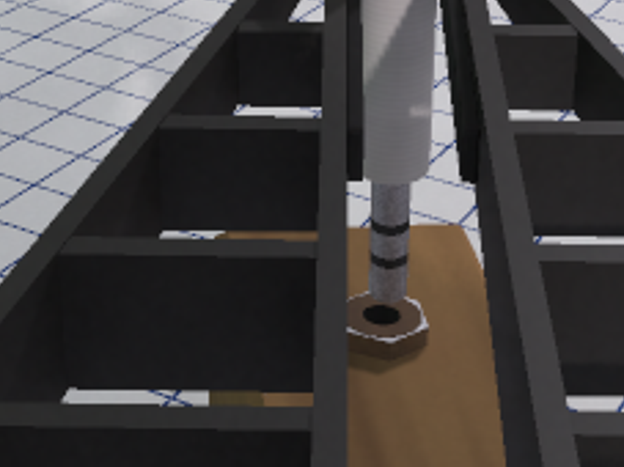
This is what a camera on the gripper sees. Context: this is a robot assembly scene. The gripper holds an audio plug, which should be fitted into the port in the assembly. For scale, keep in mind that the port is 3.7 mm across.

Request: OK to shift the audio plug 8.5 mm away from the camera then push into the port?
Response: Not yet. Swing the audio plug's back end 6° away from the camera, pivoting on its tip. Then make that move, and push it straight in.
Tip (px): [387, 295]
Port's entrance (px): [381, 315]
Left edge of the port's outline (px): [362, 313]
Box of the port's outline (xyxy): [362, 305, 400, 325]
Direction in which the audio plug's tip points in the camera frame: [-0.01, 0.92, 0.40]
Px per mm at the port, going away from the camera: 5.4
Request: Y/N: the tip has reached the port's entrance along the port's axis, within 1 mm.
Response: No
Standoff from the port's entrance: 7.2 mm
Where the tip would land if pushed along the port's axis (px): [382, 364]
